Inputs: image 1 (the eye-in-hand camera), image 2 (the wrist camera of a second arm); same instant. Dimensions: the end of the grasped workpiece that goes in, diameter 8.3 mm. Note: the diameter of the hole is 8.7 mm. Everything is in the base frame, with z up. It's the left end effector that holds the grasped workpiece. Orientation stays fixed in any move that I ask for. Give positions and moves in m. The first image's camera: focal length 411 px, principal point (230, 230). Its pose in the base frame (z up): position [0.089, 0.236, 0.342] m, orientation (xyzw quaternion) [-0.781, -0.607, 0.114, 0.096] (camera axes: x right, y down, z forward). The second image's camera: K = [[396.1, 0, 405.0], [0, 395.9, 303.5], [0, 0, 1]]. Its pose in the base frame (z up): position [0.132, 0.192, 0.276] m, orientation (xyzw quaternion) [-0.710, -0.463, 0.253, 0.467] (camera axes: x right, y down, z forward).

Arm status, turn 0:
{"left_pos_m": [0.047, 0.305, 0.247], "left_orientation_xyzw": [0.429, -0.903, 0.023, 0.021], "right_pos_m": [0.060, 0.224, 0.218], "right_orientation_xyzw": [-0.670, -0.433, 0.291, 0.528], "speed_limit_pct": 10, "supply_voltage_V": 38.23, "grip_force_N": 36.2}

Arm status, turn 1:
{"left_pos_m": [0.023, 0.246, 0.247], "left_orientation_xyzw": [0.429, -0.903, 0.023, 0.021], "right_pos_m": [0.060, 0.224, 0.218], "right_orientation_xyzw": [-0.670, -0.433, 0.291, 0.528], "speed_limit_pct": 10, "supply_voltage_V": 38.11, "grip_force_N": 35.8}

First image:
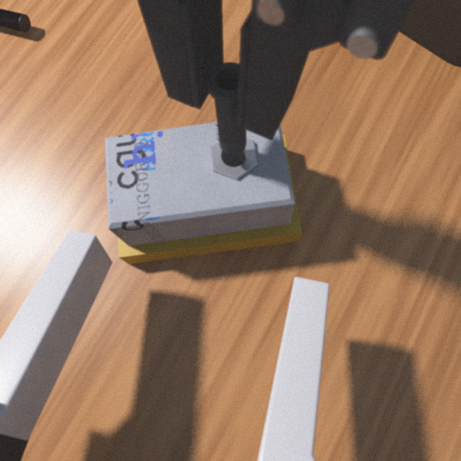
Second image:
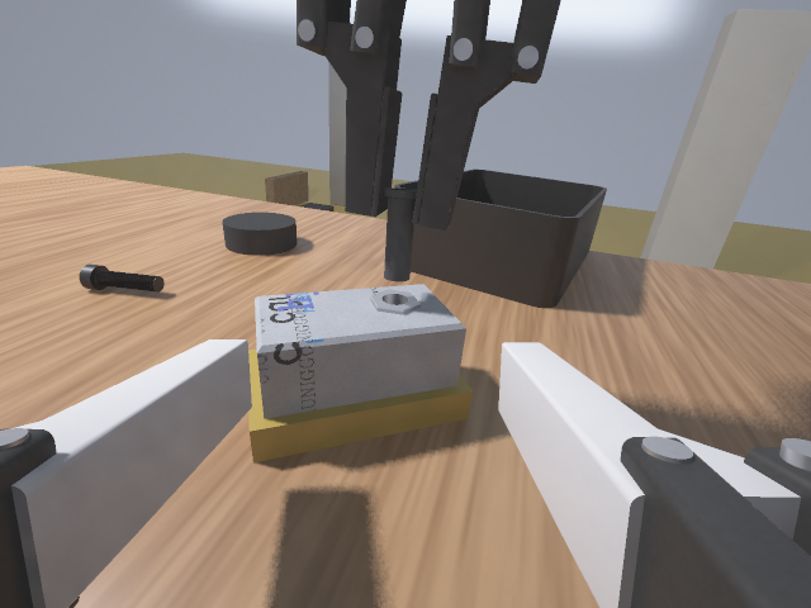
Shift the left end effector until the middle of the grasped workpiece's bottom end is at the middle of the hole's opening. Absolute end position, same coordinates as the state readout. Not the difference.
[0.023, 0.246, 0.239]

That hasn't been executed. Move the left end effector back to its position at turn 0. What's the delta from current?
[0.024, 0.059, 0.000]
